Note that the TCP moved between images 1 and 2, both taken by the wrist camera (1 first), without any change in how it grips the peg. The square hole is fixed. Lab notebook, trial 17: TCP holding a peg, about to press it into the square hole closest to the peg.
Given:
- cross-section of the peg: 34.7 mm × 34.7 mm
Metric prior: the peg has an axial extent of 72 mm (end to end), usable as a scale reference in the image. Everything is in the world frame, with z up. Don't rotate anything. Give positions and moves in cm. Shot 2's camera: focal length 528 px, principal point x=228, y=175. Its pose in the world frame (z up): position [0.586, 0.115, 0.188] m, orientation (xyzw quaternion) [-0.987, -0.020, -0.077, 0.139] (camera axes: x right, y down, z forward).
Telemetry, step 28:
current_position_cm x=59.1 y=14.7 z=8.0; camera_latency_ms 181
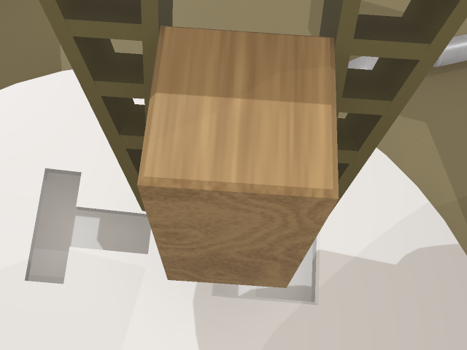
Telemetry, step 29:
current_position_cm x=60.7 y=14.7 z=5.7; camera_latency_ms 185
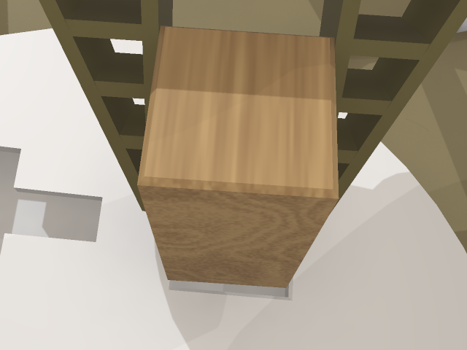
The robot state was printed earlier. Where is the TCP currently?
x=60.7 y=14.7 z=5.7
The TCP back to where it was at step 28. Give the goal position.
x=59.1 y=14.7 z=8.0
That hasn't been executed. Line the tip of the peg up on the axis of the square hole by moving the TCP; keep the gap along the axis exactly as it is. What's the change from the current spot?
x=0.3 y=0.0 z=0.0
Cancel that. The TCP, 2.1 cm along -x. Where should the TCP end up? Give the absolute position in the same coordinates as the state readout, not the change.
x=58.6 y=14.7 z=5.7
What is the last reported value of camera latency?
185 ms
